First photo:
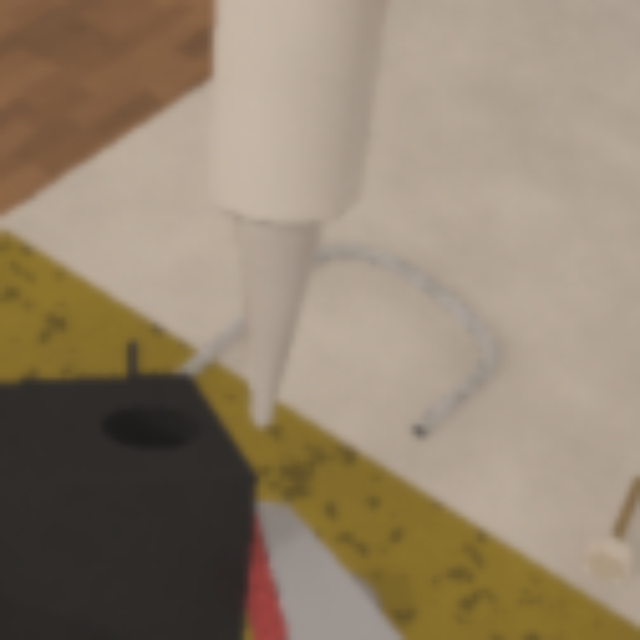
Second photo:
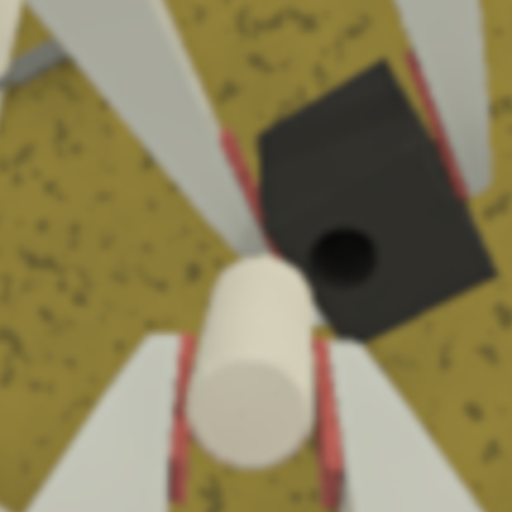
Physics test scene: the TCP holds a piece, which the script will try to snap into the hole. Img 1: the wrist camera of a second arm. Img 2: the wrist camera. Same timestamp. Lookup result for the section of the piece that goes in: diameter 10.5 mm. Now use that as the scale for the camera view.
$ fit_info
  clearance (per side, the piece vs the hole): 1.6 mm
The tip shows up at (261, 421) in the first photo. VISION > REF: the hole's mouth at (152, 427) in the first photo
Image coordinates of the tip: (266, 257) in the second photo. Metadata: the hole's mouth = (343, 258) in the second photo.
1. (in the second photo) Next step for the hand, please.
Swing the piece's rear end 12 degrees to the far side, pivoting on its tip. Move the piece 14.6 mm right and 4.6 mm to the far side. Then slide it straight in.

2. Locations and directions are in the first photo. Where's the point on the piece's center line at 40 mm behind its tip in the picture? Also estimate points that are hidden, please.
(291, 99)

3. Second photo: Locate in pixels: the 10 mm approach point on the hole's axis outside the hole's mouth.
(347, 282)

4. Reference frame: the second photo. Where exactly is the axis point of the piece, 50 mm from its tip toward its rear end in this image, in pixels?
(256, 344)

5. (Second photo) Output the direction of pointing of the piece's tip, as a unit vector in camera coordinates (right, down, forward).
[0.12, -0.30, 0.95]

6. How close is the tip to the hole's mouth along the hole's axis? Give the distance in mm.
4.5 mm

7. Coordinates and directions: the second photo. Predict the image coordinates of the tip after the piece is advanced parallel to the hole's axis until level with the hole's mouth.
(265, 247)

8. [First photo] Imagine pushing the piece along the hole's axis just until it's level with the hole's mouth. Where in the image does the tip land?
(258, 454)
